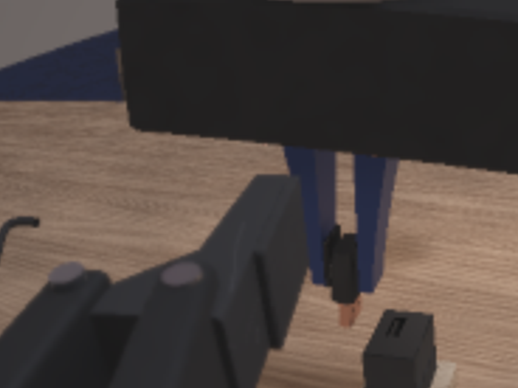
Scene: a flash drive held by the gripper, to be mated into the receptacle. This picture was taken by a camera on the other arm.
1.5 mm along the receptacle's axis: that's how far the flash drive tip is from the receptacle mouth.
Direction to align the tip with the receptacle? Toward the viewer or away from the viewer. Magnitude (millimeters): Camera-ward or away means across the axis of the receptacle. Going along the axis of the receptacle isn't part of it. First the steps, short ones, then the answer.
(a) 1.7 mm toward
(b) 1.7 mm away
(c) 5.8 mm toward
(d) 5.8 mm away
Tip at (350, 318), receptacle at (396, 326)
Gap along the axis ≈ 1.5 mm
Pushed straight in, it lands at (351, 321)
Its miss has a component of 8.8 px away from the viewer
Scale that way ≈ 1.53 px/mm
Offset = 8.8 / 1.53 = 5.8 mm
Answer: c

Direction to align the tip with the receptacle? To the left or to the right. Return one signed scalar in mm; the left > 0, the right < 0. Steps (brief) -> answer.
Tip at (350, 318), receptacle at (396, 326)
Gap along the axis ≈ 1.5 mm
Pushed straight in, it lands at (351, 321)
Its miss has a component of 44.6 px to the left
Scale that way ≈ 2.79 px/mm
Offset = 44.6 / 2.79 = 16.0 mm
Answer: -16.0

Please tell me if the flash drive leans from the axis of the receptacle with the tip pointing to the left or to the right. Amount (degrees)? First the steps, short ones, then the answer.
Tip at (350, 318)
30 mm back along its center line: (348, 246)
If it were straight, that would be at (343, 243)
The difference has a component of 4.6 px to the right
At about 2.95 px/mm, that's 4.6 / 2.95 = 1.6 mm
Its top leans asin(1.6 / 30) = 3° that way, so its tip points to the left
Answer: left, 3°
